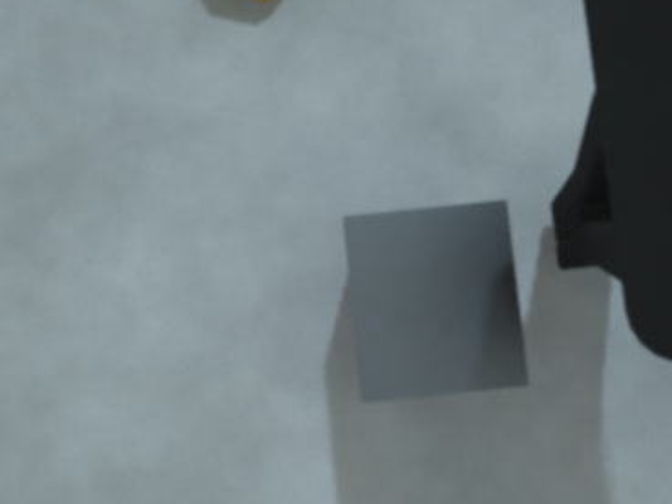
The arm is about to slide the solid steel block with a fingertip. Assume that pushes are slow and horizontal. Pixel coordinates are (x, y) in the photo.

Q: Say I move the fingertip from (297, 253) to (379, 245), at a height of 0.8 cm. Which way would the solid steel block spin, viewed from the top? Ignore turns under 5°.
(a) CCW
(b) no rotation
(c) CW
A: c
